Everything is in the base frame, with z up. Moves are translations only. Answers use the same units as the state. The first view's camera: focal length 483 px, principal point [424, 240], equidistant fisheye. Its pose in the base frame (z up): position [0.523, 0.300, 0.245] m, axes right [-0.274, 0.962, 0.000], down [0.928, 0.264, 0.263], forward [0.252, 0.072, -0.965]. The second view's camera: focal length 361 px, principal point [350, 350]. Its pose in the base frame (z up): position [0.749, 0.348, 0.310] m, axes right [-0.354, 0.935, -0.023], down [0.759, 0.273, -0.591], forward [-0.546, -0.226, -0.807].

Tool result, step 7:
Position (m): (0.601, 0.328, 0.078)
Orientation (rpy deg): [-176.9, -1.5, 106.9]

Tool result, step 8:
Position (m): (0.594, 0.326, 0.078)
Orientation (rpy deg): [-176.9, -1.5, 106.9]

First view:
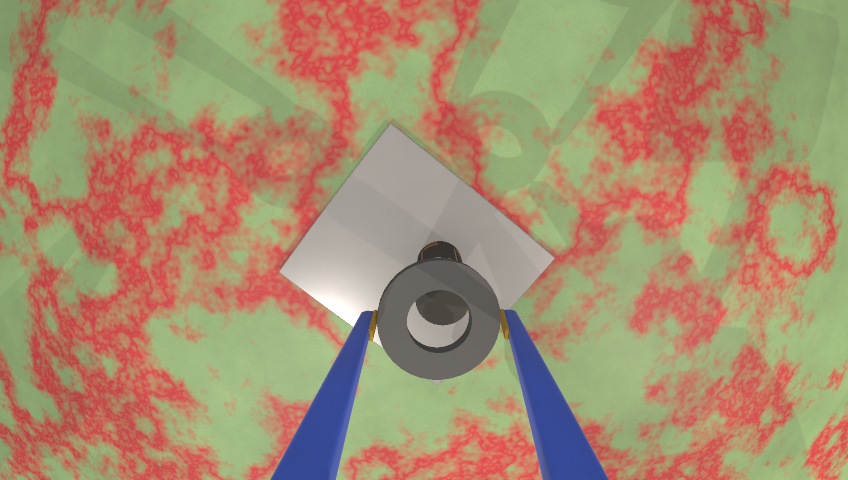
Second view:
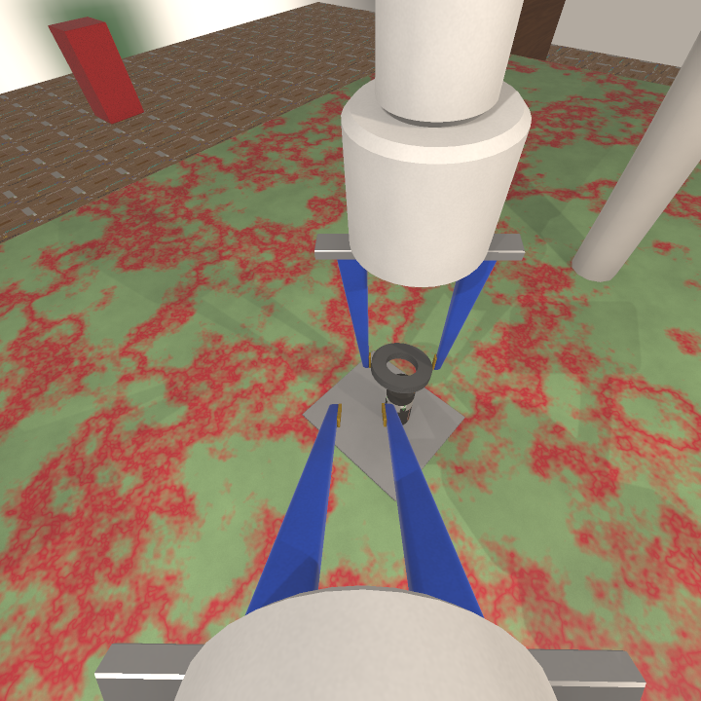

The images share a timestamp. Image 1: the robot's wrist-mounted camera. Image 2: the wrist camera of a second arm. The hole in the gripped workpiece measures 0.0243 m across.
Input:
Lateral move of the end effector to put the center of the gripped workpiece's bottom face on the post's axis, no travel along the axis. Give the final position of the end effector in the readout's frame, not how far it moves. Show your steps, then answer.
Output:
Now at (0.594, 0.326, 0.078)
Move by (0.001, 0.003, 0.000)
x: 0.594 + 0.001 = 0.595
y: 0.326 + 0.003 = 0.329
z: 0.078 + 0.000 = 0.078
Answer: (0.595, 0.329, 0.078)
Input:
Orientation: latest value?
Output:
[-176.9, -1.5, 106.9]
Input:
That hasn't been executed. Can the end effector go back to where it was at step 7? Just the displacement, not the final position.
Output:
(0.007, 0.002, 0.000)
